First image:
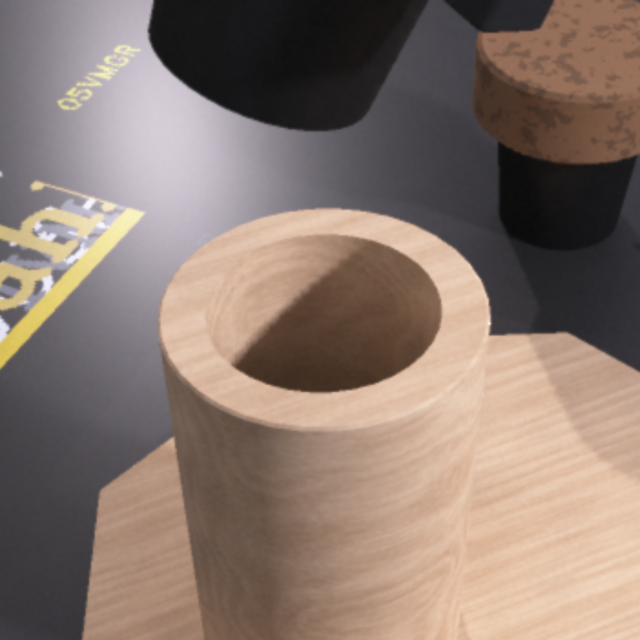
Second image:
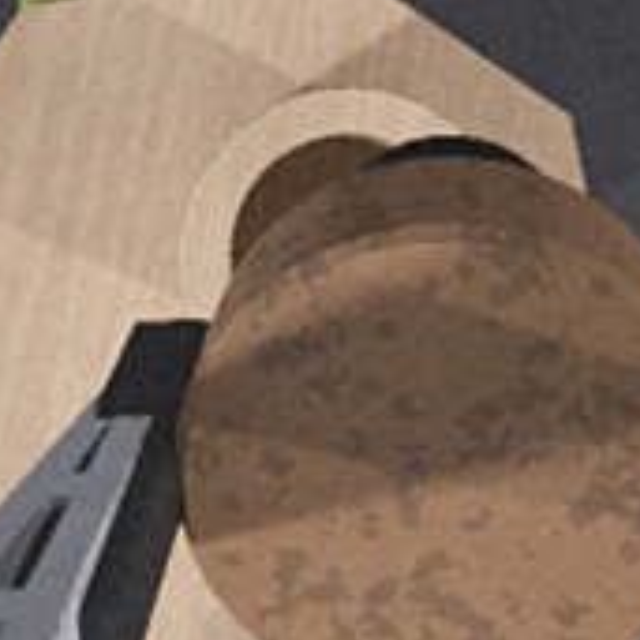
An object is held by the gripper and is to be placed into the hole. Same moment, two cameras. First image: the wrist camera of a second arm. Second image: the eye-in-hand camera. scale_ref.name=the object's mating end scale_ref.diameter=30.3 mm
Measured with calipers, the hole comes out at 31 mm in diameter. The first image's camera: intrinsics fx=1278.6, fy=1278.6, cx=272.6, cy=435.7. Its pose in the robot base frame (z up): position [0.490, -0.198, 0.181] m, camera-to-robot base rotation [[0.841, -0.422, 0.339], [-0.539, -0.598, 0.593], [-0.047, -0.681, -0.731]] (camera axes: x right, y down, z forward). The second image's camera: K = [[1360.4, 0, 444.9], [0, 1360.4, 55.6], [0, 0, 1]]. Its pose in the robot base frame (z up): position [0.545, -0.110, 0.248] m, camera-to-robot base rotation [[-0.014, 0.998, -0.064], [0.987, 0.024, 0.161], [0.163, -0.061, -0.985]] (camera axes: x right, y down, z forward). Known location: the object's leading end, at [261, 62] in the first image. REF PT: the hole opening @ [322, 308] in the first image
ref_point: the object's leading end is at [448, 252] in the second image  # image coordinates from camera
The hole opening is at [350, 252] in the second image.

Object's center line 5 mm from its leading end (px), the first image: [275, 23]
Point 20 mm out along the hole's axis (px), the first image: [319, 181]
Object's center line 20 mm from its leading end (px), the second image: [449, 341]
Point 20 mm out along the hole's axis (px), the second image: [366, 266]
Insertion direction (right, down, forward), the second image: [-0.16, 0.06, 0.98]
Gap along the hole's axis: 33 mm
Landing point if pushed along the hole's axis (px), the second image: [406, 231]
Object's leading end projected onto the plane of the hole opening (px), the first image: [275, 286]
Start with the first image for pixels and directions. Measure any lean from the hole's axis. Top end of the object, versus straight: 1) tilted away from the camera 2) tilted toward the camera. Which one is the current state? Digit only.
1
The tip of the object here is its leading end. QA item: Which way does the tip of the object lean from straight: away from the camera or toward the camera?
The tip leans 3.3° toward the camera.
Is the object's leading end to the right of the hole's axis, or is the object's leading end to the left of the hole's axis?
Left
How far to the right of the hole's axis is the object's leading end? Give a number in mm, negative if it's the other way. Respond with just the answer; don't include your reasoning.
-6
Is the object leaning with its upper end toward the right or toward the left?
Its upper end is leaning toward the right.
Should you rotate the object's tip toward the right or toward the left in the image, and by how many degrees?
Toward the right, 21.2°
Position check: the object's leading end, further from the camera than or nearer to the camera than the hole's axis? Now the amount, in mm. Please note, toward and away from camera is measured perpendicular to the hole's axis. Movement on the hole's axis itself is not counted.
5 mm further
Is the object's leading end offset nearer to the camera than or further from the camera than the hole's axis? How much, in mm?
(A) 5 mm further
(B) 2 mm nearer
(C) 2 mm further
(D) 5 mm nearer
A
